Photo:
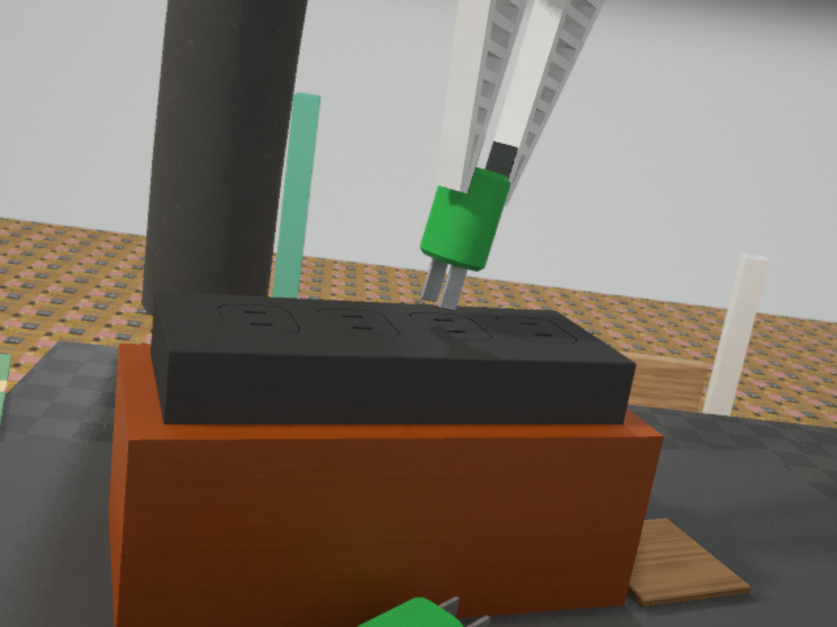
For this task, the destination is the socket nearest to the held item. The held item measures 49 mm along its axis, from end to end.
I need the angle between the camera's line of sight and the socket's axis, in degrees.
74
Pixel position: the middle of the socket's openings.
[450, 325]
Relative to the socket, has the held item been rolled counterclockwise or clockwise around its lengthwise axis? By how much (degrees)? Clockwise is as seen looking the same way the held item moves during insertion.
10° counterclockwise
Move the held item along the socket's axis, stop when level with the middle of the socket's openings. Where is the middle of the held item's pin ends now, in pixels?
[434, 322]
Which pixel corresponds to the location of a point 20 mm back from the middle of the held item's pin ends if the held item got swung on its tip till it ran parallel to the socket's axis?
[445, 249]
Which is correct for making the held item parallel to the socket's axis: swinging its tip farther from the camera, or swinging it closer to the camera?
farther
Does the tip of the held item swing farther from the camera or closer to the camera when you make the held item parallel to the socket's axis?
farther
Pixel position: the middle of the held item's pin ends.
[437, 304]
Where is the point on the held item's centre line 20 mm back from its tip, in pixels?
[453, 250]
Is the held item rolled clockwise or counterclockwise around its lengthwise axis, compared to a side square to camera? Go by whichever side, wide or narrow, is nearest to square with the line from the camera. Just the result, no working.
counterclockwise
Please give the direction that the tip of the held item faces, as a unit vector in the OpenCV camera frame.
[-0.29, 0.95, 0.12]
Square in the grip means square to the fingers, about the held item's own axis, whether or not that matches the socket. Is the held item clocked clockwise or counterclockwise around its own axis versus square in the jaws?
clockwise
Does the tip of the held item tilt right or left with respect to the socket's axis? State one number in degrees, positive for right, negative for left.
-8
